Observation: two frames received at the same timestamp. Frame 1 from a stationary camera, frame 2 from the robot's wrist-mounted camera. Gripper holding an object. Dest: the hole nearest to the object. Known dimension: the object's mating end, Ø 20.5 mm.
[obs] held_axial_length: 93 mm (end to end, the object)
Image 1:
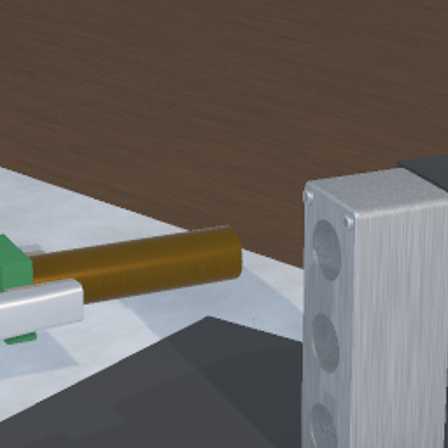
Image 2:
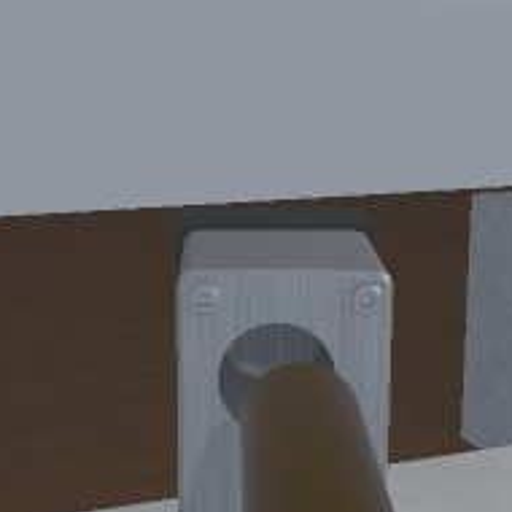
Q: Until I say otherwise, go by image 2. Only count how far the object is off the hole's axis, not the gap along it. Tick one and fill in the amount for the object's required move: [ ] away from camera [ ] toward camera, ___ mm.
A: Away from camera, 6.1 mm

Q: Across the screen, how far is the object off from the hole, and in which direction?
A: 3.2 mm to the right

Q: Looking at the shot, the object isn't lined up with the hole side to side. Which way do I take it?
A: Left
